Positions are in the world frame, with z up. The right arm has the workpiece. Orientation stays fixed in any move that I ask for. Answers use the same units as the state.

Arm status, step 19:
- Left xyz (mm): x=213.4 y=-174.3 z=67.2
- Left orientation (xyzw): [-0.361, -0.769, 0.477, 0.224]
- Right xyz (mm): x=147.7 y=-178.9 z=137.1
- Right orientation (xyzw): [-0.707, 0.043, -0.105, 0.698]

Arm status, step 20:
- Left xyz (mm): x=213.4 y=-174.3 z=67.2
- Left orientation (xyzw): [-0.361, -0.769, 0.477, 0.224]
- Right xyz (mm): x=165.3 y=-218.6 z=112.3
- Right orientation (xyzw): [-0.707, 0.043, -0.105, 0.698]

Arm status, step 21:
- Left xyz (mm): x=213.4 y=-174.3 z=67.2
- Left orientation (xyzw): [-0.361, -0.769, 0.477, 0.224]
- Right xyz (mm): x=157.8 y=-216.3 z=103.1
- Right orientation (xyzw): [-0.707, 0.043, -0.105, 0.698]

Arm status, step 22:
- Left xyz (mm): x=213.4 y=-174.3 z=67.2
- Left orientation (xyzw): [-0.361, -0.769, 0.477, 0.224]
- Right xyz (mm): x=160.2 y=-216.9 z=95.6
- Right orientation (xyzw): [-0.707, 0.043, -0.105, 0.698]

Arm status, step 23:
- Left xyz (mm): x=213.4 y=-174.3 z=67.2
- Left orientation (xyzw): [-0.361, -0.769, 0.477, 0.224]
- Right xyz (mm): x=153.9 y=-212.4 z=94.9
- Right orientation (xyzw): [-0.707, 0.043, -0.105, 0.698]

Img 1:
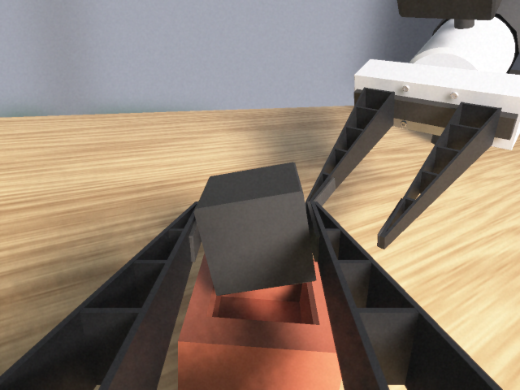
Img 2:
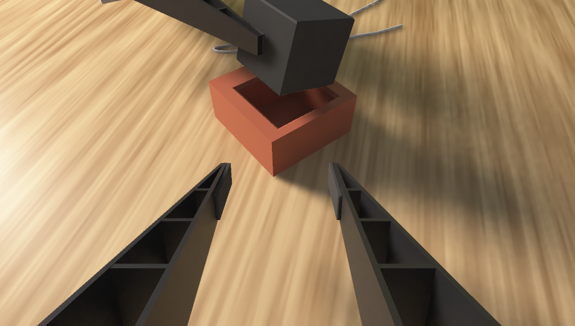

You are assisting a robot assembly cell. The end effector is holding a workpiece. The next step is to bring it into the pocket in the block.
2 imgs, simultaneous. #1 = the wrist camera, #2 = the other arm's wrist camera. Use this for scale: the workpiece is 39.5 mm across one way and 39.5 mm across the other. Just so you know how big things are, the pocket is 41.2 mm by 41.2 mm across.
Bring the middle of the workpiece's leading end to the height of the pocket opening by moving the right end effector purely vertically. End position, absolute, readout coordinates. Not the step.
x=153.9 y=-212.4 z=82.1

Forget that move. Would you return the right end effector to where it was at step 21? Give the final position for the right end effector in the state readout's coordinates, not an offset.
x=157.8 y=-216.3 z=103.1

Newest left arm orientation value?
[-0.361, -0.769, 0.477, 0.224]
